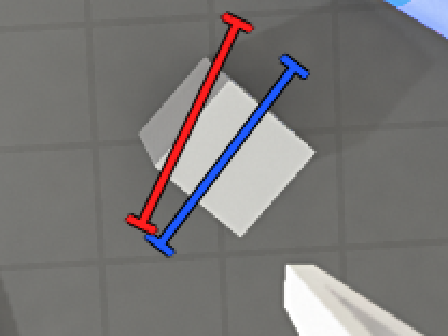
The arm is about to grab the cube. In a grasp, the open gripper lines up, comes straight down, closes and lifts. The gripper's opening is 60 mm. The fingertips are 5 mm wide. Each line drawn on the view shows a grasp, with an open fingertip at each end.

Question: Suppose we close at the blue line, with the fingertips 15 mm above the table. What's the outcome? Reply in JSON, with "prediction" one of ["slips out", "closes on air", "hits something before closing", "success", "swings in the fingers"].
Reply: {"prediction": "success"}
